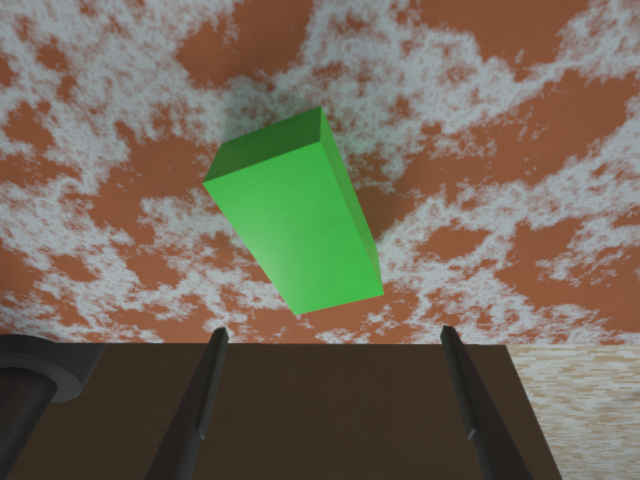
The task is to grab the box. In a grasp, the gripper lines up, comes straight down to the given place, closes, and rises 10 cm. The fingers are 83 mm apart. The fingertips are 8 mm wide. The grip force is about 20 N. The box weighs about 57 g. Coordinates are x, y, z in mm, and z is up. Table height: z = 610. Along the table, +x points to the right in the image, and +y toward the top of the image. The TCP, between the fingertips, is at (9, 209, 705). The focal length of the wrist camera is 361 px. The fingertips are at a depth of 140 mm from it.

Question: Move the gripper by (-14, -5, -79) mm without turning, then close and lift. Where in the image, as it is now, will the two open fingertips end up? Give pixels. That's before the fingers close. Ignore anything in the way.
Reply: (233, 218) and (381, 215)

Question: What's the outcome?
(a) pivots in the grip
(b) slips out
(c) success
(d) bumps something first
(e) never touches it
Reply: c

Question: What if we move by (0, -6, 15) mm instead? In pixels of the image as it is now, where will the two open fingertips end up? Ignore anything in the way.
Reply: (221, 376) and (447, 375)

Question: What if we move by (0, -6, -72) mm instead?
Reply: (256, 228) and (407, 225)
